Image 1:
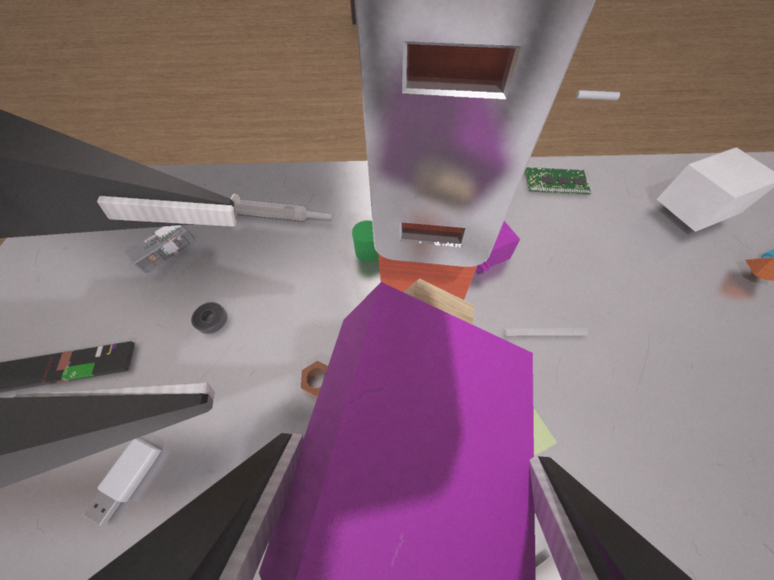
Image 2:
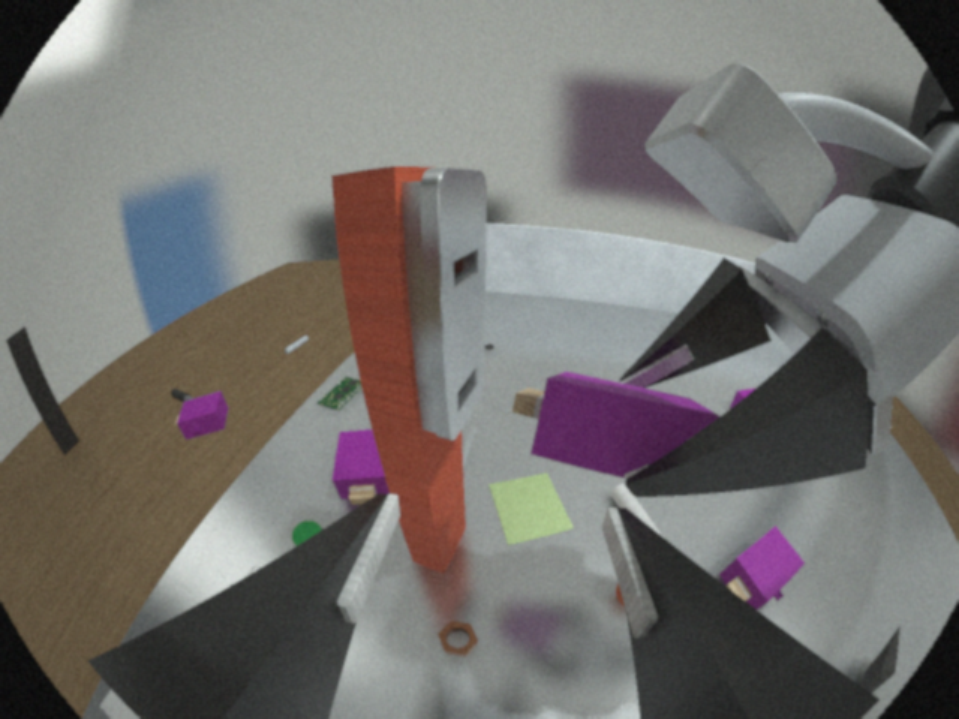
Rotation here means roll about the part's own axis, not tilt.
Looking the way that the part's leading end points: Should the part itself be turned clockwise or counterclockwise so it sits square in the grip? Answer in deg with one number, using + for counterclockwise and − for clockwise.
+27.2

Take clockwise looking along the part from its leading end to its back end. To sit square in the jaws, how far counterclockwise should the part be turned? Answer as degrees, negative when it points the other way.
-27.2

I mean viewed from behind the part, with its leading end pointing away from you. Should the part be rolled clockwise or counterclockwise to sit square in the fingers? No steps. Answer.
counterclockwise

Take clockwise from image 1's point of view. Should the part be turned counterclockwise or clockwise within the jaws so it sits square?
counterclockwise
